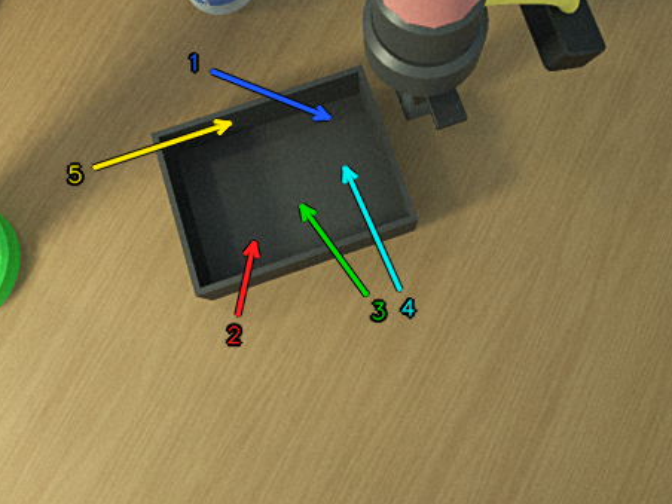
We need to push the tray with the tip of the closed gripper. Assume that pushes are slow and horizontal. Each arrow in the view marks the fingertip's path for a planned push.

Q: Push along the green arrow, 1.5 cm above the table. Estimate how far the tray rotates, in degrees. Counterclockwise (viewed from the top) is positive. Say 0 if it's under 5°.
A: 0
